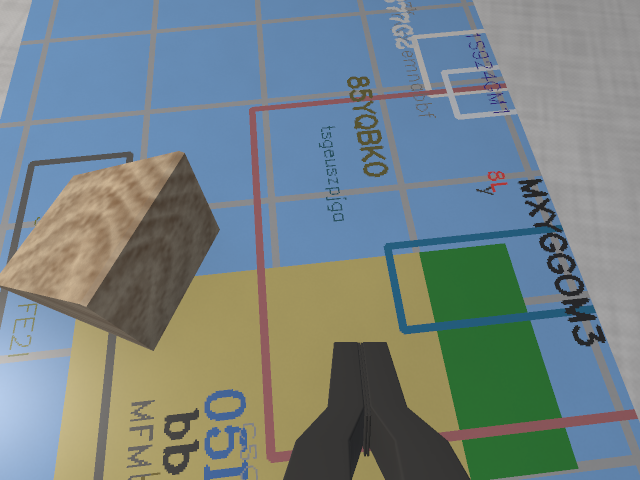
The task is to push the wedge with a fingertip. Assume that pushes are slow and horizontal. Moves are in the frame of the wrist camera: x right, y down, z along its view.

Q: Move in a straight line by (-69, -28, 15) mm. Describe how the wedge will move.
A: It slides along with almost no turn.

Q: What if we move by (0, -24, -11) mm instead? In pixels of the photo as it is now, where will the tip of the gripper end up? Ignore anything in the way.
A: (363, 288)

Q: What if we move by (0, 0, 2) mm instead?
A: (359, 358)
